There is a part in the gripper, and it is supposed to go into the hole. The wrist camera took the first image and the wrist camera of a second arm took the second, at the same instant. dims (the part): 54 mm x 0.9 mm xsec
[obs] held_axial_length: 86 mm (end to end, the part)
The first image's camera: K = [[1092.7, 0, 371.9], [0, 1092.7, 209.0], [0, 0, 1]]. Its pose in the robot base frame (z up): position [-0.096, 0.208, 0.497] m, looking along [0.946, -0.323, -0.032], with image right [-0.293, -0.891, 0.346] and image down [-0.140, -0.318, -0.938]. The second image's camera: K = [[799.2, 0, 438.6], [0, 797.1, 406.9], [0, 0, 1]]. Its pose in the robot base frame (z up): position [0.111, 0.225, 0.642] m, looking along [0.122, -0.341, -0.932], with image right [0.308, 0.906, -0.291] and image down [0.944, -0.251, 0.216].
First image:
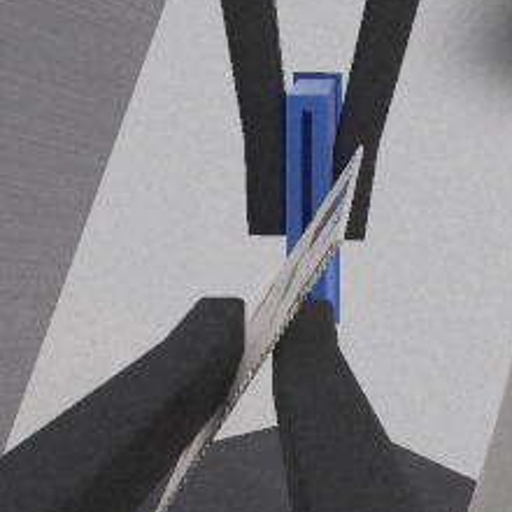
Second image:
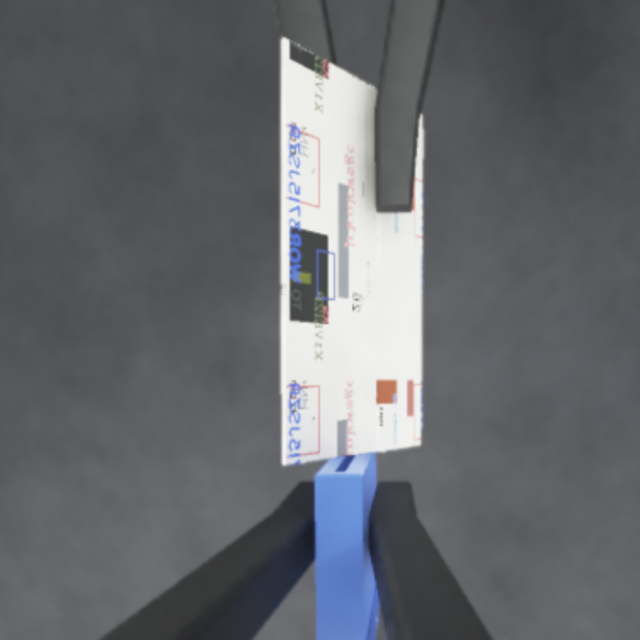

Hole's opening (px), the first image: [306, 233]
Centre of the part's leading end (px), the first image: [297, 246]
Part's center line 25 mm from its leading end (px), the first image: [285, 277]
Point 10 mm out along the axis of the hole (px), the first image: [303, 244]
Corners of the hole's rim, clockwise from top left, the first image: [301, 110], [312, 110], [310, 351], [301, 350]
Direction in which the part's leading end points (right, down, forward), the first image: [0.03, -0.21, 0.98]
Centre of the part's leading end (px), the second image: [360, 453]
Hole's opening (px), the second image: [350, 456]
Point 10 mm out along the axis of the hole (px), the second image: [349, 413]
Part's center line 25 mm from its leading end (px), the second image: [360, 347]
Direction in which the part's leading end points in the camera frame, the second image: [-0.01, 1.00, 0.04]
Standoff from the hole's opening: 0.3 mm
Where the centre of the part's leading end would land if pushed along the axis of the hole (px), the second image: [360, 455]
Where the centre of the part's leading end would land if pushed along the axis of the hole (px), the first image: [297, 246]

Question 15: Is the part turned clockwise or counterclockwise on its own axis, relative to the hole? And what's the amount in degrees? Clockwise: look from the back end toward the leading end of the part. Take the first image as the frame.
32° clockwise

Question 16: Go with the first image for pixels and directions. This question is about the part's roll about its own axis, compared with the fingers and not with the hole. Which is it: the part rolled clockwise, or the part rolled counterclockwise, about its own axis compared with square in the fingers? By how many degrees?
32° clockwise

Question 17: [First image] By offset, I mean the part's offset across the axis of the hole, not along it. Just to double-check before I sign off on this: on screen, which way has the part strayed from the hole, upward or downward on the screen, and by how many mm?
Downward, 3.0 mm

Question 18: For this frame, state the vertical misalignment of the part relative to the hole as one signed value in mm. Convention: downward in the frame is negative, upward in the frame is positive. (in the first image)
-3.0 mm

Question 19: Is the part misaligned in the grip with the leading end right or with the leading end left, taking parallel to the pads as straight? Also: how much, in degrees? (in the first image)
1° right

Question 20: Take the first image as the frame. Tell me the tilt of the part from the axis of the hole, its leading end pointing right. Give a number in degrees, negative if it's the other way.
1

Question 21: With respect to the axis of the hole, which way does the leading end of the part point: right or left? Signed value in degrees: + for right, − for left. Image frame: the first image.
1

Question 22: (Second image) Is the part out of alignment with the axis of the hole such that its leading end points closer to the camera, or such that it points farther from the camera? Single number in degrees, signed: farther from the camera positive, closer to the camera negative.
0
